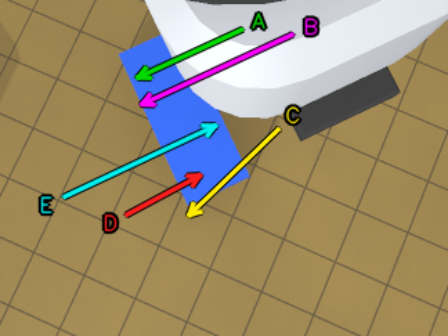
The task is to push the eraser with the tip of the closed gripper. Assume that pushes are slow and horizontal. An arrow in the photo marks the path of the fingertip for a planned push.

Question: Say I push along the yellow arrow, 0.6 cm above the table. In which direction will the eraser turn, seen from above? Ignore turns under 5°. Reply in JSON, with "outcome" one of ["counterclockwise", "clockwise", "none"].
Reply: {"outcome": "clockwise"}
